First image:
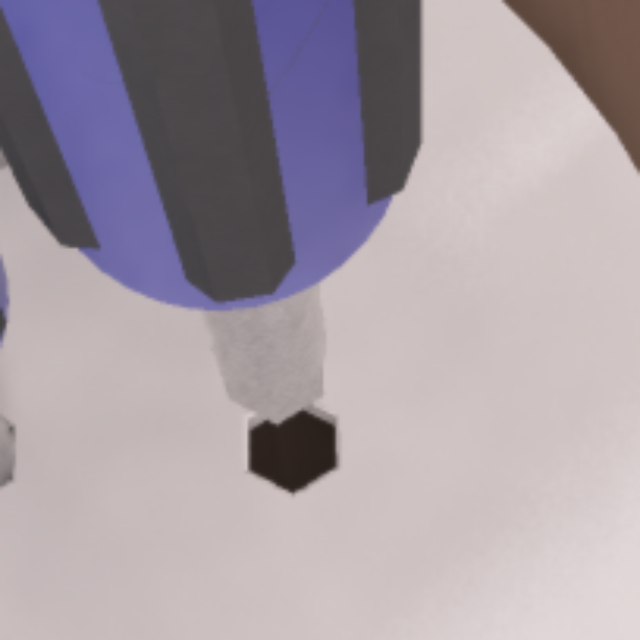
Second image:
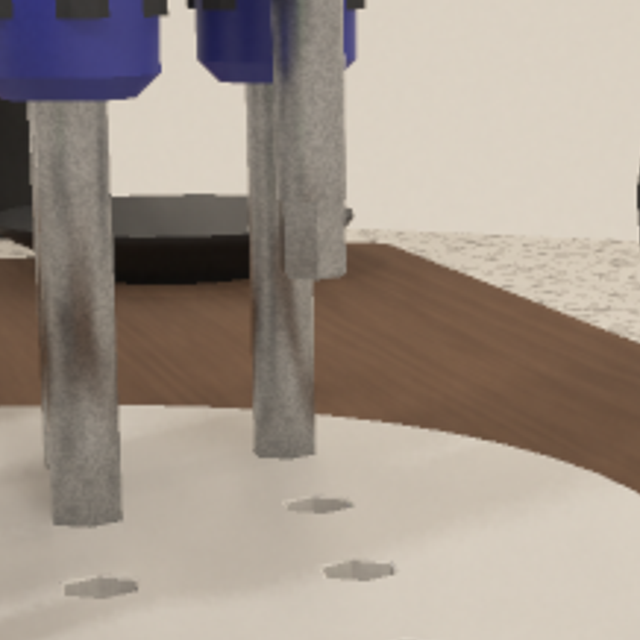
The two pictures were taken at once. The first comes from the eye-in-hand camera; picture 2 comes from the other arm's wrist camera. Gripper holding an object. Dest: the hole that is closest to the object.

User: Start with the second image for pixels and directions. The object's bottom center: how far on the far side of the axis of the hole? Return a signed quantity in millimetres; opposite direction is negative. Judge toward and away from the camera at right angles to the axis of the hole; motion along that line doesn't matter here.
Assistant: 0

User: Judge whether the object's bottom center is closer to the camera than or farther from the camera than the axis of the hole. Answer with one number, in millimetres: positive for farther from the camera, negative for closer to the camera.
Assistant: 0

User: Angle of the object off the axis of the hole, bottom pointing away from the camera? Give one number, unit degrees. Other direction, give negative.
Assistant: 0

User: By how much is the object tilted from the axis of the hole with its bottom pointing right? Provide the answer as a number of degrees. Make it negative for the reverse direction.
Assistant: 0

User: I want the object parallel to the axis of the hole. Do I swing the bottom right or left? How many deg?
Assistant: 0°
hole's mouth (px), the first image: (291, 442)
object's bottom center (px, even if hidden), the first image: (276, 371)
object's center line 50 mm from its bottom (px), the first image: (239, 210)
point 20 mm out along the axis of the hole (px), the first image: (283, 397)
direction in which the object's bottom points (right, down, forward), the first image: [0.00, 0.32, 0.95]
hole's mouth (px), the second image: (318, 503)
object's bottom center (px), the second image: (313, 275)
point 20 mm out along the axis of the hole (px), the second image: (315, 356)
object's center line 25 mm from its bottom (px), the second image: (308, 81)
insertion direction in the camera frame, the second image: [0.00, 0.98, 0.21]
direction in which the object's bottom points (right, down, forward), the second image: [0.01, 0.98, 0.21]
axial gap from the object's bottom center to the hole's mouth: 31 mm
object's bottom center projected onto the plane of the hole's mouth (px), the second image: (317, 504)
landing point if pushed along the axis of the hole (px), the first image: (290, 443)
